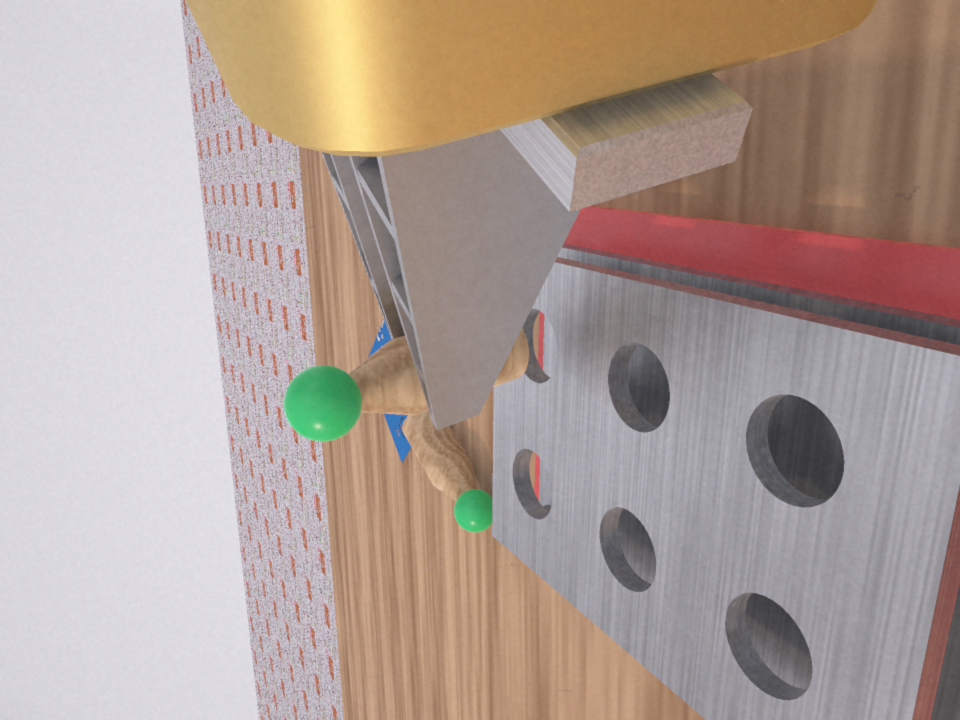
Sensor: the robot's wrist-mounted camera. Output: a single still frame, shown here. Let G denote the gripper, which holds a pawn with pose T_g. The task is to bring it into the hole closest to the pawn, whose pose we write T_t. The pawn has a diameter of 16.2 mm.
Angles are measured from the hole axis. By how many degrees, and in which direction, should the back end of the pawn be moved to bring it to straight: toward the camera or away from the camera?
7°, away from the camera
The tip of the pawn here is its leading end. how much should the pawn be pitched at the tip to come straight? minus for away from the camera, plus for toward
+7°
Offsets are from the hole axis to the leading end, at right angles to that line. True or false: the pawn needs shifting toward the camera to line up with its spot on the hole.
False
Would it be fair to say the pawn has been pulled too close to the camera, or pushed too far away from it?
pulled
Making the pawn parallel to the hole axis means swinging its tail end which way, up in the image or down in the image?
up
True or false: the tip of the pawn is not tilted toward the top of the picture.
False
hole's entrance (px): (535, 346)
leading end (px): (506, 344)
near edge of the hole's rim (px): (556, 342)
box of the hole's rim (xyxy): [515, 308, 557, 383]
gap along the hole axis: 11.4 mm
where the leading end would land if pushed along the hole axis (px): (547, 337)
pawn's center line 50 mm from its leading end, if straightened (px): (285, 376)
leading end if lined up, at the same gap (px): (494, 352)
